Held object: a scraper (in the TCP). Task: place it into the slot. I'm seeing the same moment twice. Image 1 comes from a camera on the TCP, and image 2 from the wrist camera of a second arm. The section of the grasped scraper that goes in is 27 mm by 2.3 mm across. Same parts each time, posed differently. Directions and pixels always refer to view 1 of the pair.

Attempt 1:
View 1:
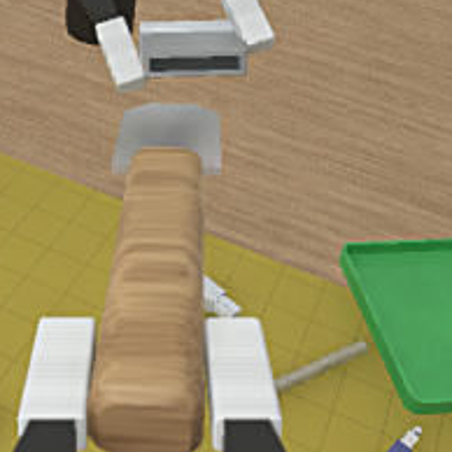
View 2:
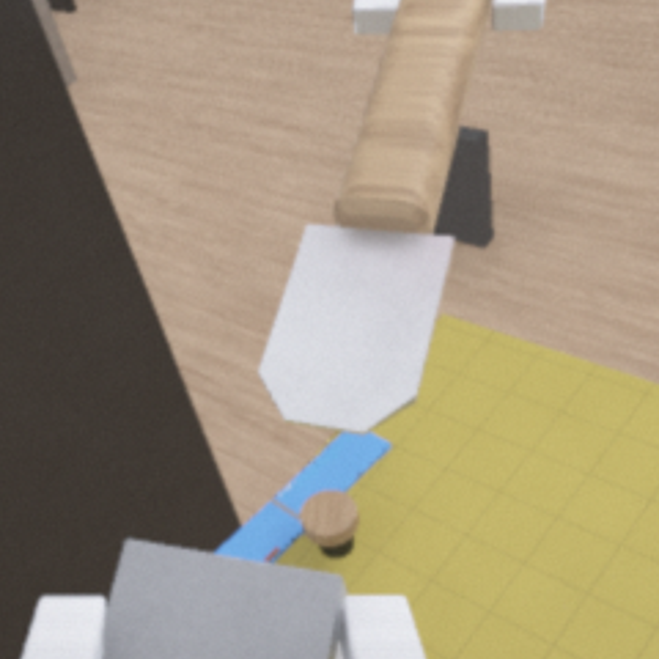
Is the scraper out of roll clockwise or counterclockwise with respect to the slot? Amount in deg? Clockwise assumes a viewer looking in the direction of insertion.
Clockwise, 1.6 deg
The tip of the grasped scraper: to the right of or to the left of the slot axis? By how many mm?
Left, 9 mm
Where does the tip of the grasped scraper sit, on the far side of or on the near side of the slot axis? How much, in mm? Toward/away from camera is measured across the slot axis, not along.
Far side, 4 mm
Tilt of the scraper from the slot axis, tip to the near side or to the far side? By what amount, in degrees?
Near side, 4.0 deg
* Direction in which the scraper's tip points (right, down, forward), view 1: [0.07, -0.45, 0.89]

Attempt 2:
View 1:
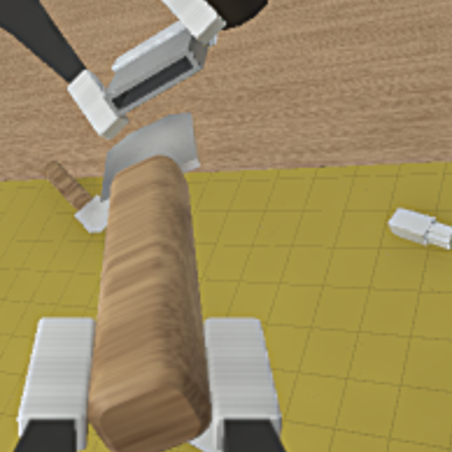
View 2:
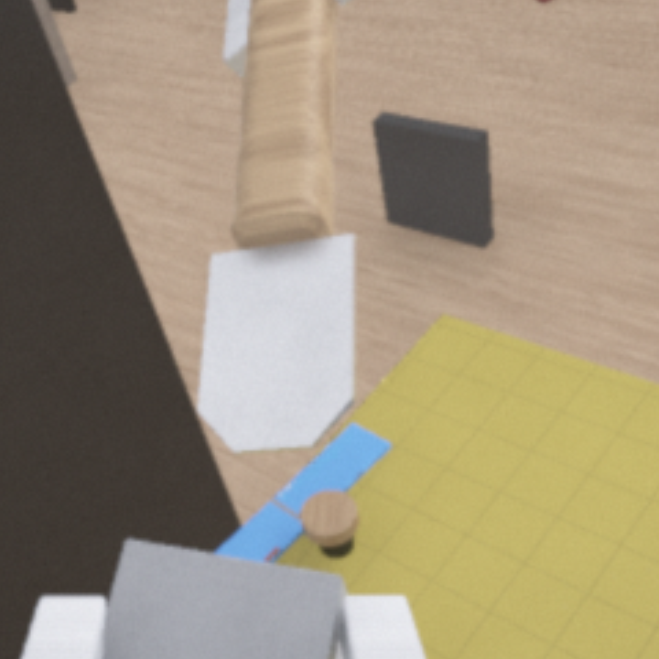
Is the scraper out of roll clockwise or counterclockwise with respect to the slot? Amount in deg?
Clockwise, 6.8 deg
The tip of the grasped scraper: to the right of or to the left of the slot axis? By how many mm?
Right, 4 mm
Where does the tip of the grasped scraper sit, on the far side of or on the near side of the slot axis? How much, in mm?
Far side, 4 mm
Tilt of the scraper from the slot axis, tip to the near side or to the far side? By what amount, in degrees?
Far side, 6.7 deg
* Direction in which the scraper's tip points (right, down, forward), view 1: [0.01, -0.39, 0.92]

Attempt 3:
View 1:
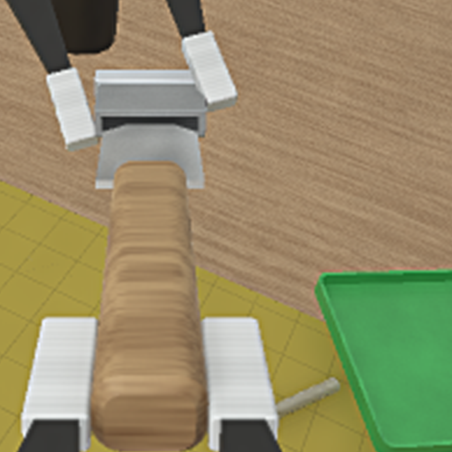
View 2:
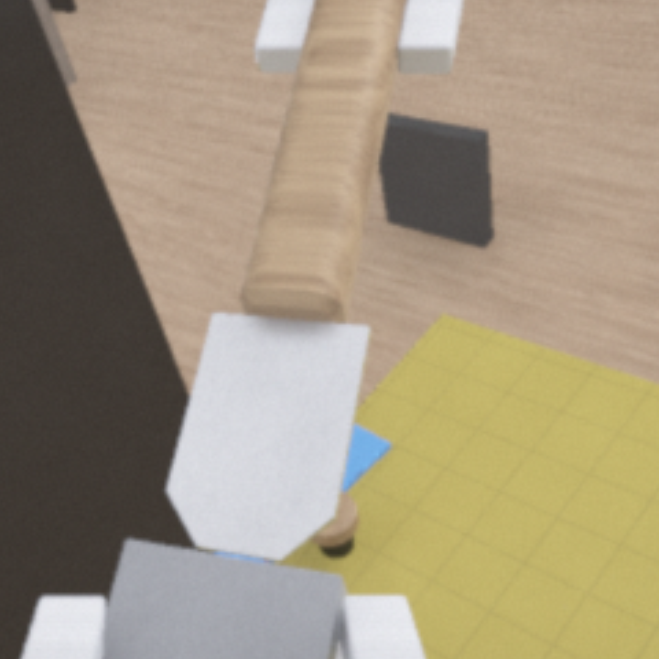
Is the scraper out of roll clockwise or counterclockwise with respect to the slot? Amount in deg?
0.0 deg
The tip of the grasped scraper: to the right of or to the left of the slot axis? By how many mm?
0 mm
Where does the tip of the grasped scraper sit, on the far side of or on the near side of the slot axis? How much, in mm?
0 mm
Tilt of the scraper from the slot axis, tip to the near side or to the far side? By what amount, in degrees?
0.0 deg
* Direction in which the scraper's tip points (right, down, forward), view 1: [0.01, -0.39, 0.92]
